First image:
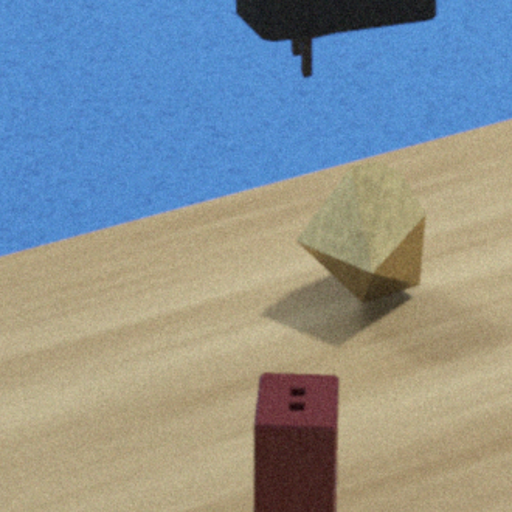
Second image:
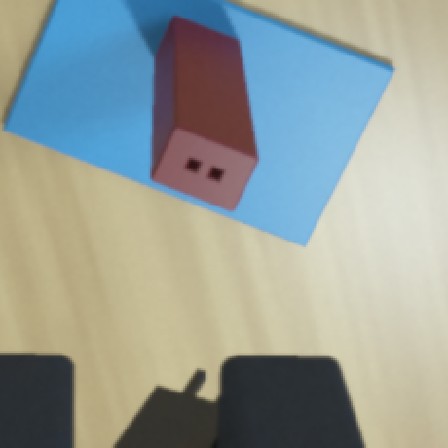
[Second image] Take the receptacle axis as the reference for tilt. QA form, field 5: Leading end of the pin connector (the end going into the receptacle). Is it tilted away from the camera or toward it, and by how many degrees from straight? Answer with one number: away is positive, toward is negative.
10°

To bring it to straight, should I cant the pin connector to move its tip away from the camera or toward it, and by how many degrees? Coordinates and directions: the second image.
Tip toward the camera, 10°

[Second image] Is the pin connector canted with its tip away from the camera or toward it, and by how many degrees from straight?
Tip away from the camera, 10°

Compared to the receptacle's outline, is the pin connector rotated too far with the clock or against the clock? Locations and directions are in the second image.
against

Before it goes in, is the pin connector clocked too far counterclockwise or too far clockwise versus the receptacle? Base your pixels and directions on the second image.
counterclockwise

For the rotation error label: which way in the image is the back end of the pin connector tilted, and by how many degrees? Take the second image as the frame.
Left, 20°

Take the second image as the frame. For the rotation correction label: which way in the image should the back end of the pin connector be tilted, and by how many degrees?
Right, 20°
